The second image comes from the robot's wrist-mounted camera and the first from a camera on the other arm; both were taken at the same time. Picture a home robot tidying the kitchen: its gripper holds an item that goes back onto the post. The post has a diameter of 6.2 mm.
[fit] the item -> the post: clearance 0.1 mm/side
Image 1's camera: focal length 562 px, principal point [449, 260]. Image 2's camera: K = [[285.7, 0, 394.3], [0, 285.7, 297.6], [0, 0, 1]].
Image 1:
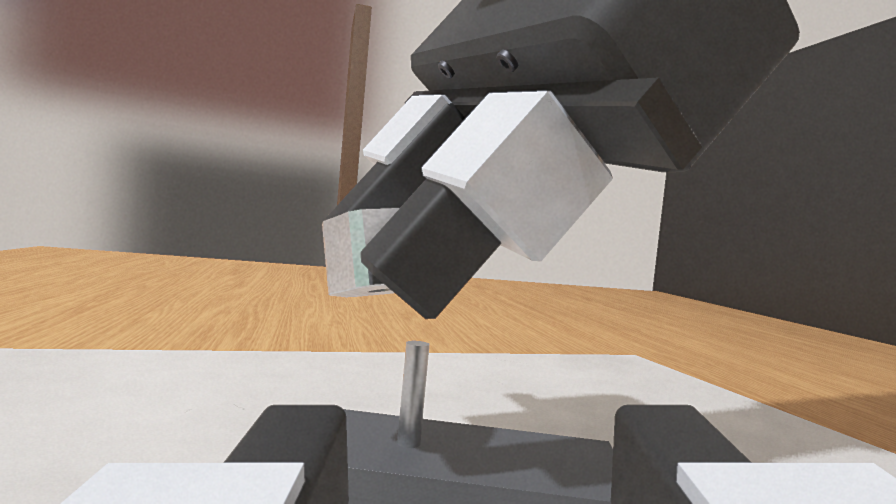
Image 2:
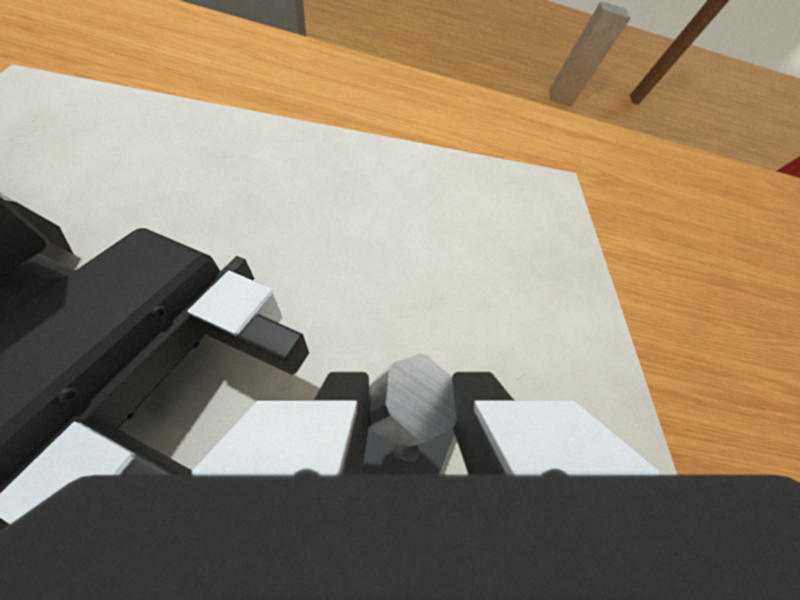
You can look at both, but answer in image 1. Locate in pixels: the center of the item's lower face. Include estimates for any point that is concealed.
[381, 290]
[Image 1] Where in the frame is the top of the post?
[417, 343]
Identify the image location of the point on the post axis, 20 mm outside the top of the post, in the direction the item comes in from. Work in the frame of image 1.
[424, 267]
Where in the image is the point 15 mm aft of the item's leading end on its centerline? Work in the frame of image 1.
[374, 229]
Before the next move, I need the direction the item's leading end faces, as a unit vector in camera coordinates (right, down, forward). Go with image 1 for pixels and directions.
[0.12, 0.98, -0.13]
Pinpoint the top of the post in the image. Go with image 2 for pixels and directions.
[411, 451]
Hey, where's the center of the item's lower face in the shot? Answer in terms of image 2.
[398, 407]
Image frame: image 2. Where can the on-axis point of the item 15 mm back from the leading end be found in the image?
[419, 395]
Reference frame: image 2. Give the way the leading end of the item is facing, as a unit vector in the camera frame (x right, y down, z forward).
[-0.41, 0.51, 0.76]
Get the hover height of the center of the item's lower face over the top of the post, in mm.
14 mm
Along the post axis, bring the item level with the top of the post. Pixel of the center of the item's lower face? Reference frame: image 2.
[392, 411]
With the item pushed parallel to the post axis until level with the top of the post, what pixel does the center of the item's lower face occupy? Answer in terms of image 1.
[375, 350]
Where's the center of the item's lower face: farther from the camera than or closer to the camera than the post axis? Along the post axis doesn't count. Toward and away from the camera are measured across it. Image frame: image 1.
closer
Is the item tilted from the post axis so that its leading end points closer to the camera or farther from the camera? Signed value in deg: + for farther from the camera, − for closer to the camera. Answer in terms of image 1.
-12
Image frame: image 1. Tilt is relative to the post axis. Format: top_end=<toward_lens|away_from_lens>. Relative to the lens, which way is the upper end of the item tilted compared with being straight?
top_end=away_from_lens
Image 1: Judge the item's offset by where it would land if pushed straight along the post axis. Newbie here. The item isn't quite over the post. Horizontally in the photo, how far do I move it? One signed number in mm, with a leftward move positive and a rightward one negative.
-10 mm
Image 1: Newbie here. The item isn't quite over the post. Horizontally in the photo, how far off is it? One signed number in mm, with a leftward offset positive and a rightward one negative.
+10 mm
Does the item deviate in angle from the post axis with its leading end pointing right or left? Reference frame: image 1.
right
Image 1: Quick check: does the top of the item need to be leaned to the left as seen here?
No.
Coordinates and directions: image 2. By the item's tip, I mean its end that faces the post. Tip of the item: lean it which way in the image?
Right
